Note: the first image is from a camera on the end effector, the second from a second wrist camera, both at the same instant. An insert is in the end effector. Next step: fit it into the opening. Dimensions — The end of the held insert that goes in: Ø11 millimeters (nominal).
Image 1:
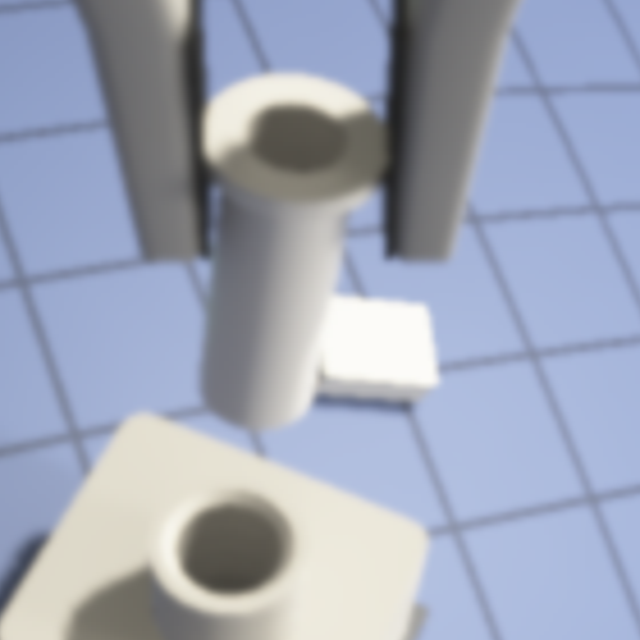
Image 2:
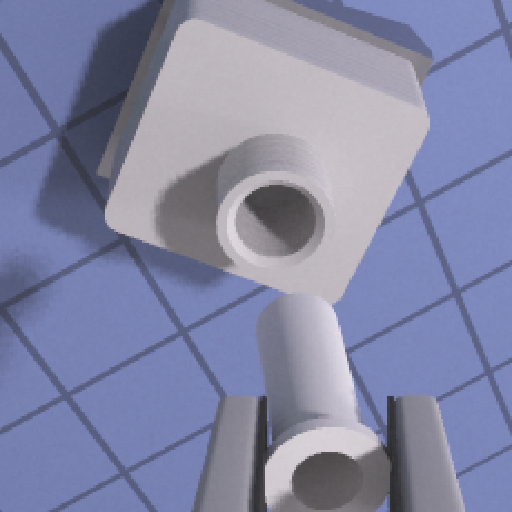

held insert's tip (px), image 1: (255,384)
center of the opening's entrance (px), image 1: (228,543)
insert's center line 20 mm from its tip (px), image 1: (277,248)
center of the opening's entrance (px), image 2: (275,225)
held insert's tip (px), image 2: (297,328)
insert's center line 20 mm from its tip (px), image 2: (313,412)
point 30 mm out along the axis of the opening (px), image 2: (282,327)
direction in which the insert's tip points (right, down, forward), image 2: [-0.07, -0.54, 0.84]
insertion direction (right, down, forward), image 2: [-0.01, -0.55, 0.84]
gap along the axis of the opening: 30.3 mm
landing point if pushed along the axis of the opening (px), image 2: (288,225)
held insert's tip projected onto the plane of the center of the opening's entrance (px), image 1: (246,544)
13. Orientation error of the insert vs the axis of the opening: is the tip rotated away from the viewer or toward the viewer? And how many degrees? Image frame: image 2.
0°
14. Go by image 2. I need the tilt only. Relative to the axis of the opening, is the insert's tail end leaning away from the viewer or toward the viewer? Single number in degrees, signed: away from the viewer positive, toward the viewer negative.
0
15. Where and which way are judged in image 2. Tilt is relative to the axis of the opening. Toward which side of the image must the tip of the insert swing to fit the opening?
Right
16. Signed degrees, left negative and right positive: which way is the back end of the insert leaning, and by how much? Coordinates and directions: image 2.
+3°
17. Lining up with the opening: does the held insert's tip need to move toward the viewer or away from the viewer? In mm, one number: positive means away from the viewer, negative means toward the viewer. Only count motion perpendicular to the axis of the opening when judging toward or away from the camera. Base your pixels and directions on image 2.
-0.2
